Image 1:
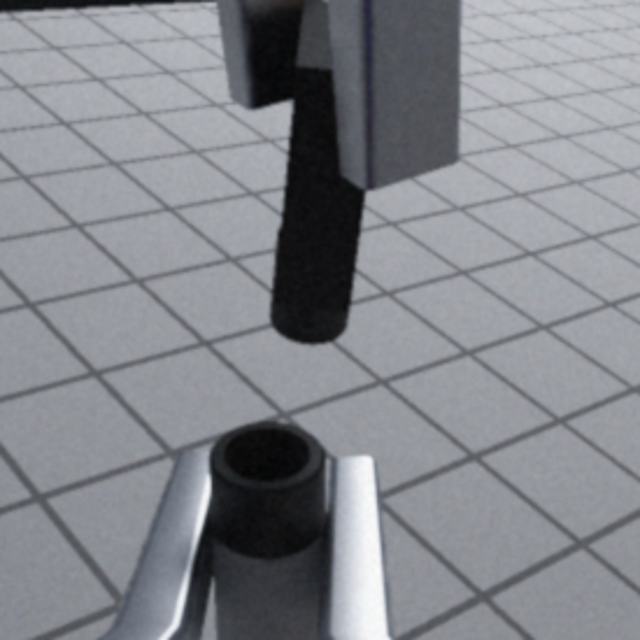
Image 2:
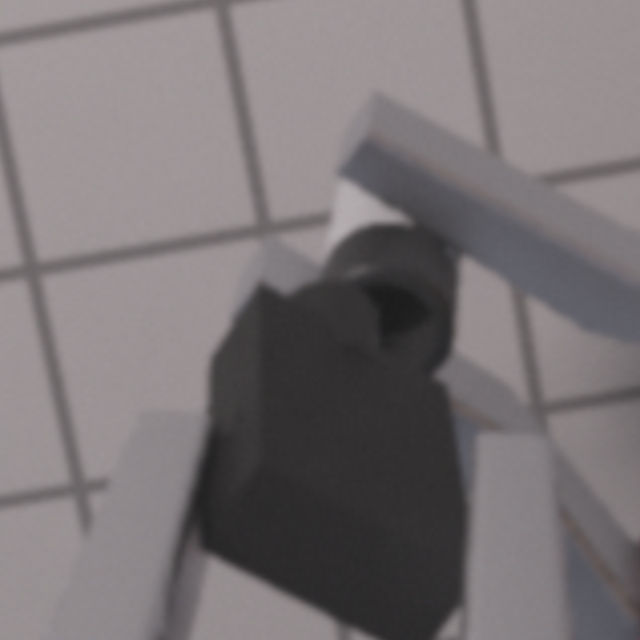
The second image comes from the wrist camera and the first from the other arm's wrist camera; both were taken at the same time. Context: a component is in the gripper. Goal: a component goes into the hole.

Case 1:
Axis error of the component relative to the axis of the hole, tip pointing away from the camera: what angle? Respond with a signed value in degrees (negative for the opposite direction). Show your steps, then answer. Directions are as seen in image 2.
Tip at [326, 325]
30 mm back along its center line: [339, 550]
If it were straight, that would be at [280, 565]
The difference has a component of 23.3 px nearer to the camera
At about 13.5 px/mm, that's 23.3 / 13.5 = 1.7 mm
Its back end leans asin(1.7 / 30) = 3° that way, so its tip points further from the camera
Answer: +3
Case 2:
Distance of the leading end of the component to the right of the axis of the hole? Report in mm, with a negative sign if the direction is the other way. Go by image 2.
-4.5
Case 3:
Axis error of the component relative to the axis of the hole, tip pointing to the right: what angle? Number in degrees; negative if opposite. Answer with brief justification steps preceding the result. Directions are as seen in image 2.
Tip at [326, 325]
30 mm back along its center line: [339, 550]
If it were straight, that would be at [280, 565]
The difference has a component of 56.1 px to the right
At about 16.19 px/mm, that's 56.1 / 16.19 = 3.5 mm
Its back end leans asin(3.5 / 30) = 7° that way, so its tip points to the left
Answer: -7
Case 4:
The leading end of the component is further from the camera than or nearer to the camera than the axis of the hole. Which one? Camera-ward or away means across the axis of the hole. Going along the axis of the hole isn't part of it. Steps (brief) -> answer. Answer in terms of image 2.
Image 2: tip at [326, 325], hole at [383, 331]
Image 1: tip at [308, 322], hole at [267, 453]
Let g be the gap along the axis, d the offset away from image 2's camera, and s the offset to the right in image 2
s ≈ -4.5 mm
In image 2 it looks 0.2 mm out along the axis: 0.5 g + 0.87 d + 0.02 s = 0.2
In image 1 it looks 12.9 mm out along the axis: 0.8 g - 0.2 d - 0.57 s = 12.9
Solving: g = 11.4 mm, d = -6.2 mm
Answer: Nearer
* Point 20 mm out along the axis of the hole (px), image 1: [263, 279]
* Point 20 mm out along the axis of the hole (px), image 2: [364, 469]
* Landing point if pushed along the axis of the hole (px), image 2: [339, 254]
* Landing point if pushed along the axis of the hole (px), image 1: [308, 415]
